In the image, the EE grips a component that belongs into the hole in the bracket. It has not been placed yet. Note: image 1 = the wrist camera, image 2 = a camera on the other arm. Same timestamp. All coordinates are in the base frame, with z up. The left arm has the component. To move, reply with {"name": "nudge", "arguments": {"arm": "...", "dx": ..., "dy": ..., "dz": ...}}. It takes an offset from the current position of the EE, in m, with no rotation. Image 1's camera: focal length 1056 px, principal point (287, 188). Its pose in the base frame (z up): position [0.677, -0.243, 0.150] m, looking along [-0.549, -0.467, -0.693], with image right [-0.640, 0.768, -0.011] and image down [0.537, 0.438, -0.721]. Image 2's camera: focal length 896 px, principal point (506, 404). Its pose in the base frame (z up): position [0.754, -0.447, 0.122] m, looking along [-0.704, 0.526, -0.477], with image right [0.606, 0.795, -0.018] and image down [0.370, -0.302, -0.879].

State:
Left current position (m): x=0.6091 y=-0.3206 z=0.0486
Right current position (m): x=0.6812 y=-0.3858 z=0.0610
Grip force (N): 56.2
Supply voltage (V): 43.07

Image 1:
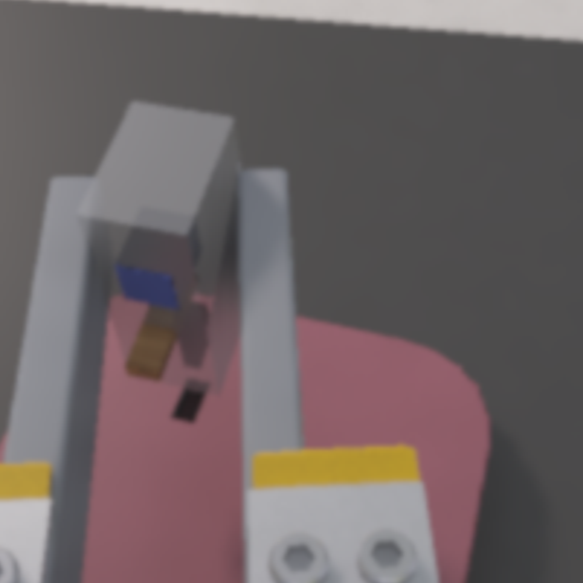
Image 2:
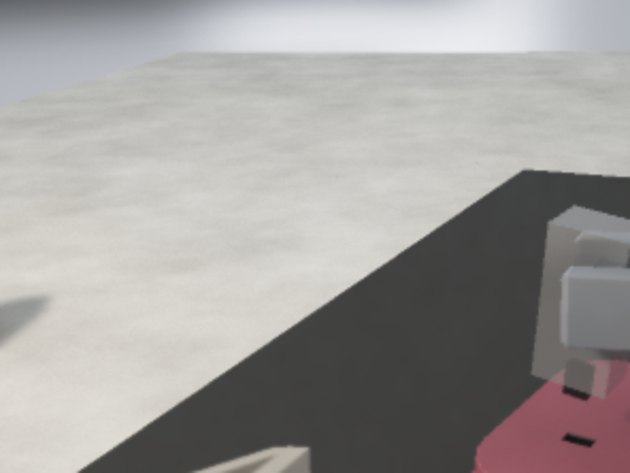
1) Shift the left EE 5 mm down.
{"name": "nudge", "arguments": {"arm": "left", "dx": 0.0000, "dy": 0.0000, "dz": -0.0050}}
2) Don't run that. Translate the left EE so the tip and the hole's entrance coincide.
{"name": "nudge", "arguments": {"arm": "left", "dx": 0.0022, "dy": -0.0008, "dz": -0.0113}}
